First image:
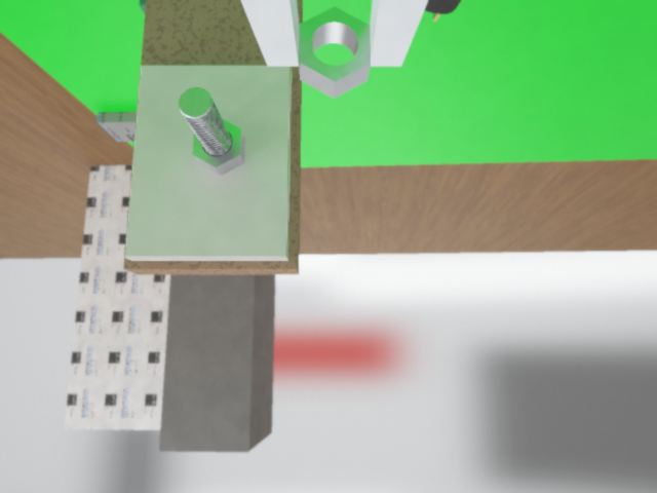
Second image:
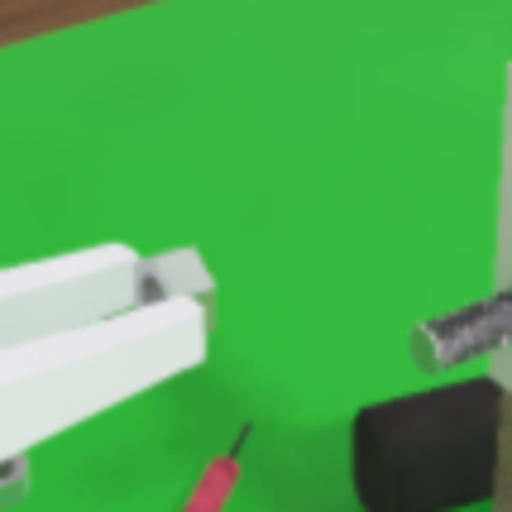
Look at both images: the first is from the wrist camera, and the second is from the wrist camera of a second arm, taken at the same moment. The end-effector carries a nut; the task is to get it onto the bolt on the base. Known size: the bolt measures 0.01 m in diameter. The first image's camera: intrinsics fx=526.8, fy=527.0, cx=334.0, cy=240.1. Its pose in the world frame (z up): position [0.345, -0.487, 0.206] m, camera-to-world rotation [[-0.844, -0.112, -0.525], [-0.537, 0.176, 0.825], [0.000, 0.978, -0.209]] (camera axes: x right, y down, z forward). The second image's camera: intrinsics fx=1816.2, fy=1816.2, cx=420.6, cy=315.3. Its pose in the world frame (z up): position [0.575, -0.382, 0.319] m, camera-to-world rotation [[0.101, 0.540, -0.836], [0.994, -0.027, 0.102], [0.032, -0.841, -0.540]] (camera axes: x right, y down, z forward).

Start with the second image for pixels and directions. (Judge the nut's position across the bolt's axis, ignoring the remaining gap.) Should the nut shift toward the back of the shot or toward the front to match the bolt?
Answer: Toward the front

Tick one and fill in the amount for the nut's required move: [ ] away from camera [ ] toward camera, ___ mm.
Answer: Toward camera, 29.9 mm
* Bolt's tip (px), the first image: [195, 102]
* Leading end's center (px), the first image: [333, 63]
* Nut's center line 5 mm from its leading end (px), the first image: [334, 51]
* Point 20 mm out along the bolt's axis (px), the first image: [174, 64]
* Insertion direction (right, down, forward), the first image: [0.00, 0.21, 0.98]
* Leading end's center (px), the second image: [195, 289]
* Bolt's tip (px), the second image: [423, 351]
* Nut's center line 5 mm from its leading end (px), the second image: [171, 296]
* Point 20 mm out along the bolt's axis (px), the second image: [333, 388]
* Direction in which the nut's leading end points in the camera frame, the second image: [0.80, -0.28, 0.53]
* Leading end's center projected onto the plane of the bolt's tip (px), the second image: [298, 252]
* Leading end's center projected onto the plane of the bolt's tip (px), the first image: [333, 107]
